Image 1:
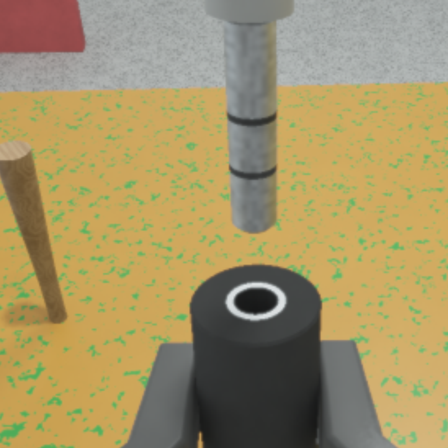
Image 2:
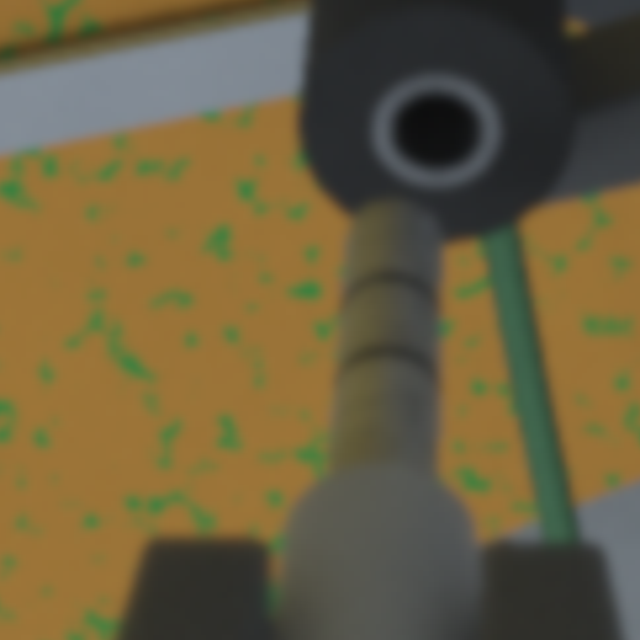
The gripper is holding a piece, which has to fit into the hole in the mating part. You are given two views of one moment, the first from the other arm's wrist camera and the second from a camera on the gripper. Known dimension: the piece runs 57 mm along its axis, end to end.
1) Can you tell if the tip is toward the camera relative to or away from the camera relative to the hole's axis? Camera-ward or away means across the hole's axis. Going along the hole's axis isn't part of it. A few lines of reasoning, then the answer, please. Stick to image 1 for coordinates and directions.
Image 1: tip at (254, 225), hole at (256, 300)
Image 2: tip at (394, 234), hole at (436, 131)
Let g be the gap along the axis, d the offset away from image 1's camera, and s the offset to the right in image 1
s ≈ 0.0 mm
In image 1 it looks 10.6 mm out along the axis: 0.79 g + 0.62 d = 10.6
In image 2 it looks -2.6 mm across the axis (right is positive): -0.92 d - 0.4 s = -2.6
Solving: g = 11.2 mm, d = 2.8 mm
Answer: Away
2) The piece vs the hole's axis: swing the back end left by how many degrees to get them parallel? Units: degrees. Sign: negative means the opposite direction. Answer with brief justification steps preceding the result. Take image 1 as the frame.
Tip at (254, 225)
30 mm back along its center line: (249, 9)
If it were straight, that would be at (249, 9)
The difference has a component of 0.3 px right
At about 8.56 px/mm, that's 0.3 / 8.56 = 0.0 mm
Its back end leans asin(0.0 / 30) = 0° that way
Answer: 0
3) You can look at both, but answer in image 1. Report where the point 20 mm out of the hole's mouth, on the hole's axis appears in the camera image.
(253, 180)
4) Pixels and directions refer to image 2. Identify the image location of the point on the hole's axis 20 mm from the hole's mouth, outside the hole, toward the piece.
(433, 299)
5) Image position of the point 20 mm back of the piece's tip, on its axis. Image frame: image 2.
(385, 426)
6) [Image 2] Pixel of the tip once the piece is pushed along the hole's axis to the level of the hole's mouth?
(398, 144)
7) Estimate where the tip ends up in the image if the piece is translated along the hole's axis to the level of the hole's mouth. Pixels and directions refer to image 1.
(256, 289)
